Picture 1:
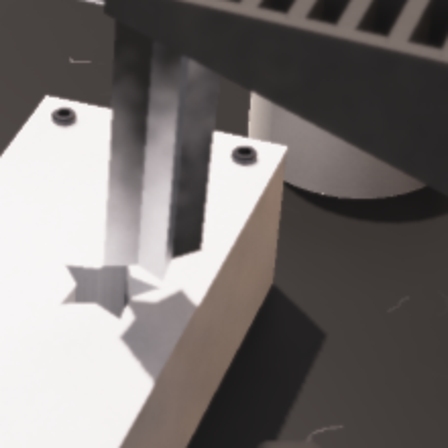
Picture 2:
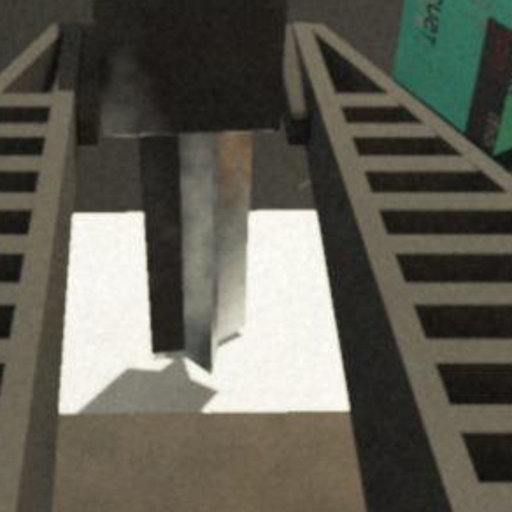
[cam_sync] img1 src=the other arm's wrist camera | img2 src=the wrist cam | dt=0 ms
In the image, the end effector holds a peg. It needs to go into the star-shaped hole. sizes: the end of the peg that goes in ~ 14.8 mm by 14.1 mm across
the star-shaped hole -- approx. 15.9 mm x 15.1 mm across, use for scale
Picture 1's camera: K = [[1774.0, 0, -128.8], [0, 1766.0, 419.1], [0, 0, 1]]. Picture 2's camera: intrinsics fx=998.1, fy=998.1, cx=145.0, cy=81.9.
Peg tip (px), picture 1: [148, 247]
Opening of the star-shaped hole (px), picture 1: [106, 285]
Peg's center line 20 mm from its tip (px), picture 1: [156, 137]
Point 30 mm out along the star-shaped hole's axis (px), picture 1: [110, 120]
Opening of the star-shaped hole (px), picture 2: [193, 335]
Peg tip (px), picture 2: [193, 327]
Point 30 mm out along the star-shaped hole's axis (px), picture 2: [195, 194]
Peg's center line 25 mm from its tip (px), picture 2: [191, 206]
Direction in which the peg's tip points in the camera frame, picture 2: [0.04, 0.79, 0.61]
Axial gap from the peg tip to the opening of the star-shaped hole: 9.4 mm
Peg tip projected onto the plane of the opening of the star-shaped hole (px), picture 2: [192, 368]
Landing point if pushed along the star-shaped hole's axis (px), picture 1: [146, 297]
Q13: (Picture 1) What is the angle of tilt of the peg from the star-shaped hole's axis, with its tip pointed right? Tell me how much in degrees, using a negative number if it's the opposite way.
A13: -1
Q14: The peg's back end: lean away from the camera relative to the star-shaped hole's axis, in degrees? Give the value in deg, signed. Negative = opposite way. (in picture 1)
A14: -2
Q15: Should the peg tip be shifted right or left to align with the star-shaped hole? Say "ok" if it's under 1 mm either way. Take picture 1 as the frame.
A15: Left
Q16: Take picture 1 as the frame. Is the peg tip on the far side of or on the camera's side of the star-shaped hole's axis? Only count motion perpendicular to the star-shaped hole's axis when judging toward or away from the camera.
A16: Camera's side
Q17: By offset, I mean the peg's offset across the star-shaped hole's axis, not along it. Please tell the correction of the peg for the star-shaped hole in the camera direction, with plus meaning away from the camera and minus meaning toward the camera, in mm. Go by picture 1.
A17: +2.5 mm
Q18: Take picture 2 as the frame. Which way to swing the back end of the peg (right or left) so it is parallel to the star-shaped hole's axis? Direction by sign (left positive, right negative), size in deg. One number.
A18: -1
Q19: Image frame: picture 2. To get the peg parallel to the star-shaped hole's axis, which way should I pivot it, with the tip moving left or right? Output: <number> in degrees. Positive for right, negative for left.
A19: -1
